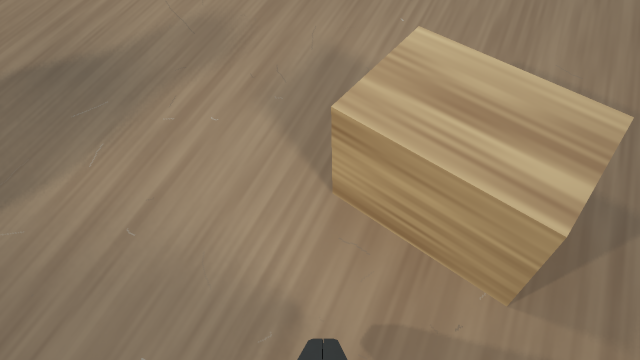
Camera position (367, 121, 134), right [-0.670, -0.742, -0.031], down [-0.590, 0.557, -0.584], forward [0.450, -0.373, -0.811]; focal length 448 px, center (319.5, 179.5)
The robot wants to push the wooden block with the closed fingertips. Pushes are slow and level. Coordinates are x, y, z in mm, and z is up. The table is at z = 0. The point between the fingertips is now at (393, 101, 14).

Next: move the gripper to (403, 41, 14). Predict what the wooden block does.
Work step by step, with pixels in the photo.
The push goes from (323, 345) to (440, 193).
In the photo, it goes mostly up.
The center of mass is at (461, 160). Projected to the push's height, it's at (455, 176).
The push's line passes through the center of mass.
Pushing up, through the center of mass, slides it with almost no turn.
Answer: It slides along with almost no turn.

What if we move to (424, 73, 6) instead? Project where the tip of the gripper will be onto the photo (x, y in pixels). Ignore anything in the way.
(324, 222)

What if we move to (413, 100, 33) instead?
(268, 258)

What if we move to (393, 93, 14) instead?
(344, 324)
